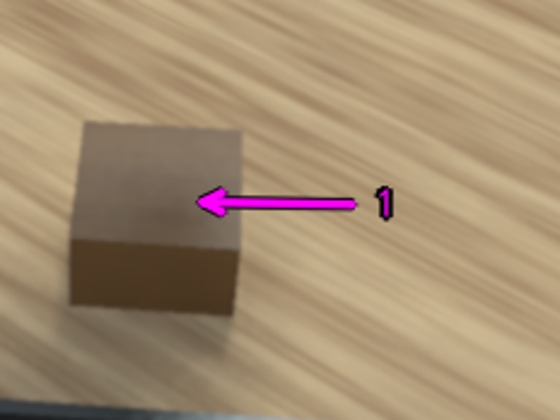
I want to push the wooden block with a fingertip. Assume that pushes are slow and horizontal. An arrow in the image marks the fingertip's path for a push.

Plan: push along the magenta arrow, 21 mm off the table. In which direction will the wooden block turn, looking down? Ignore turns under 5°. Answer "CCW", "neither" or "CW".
neither
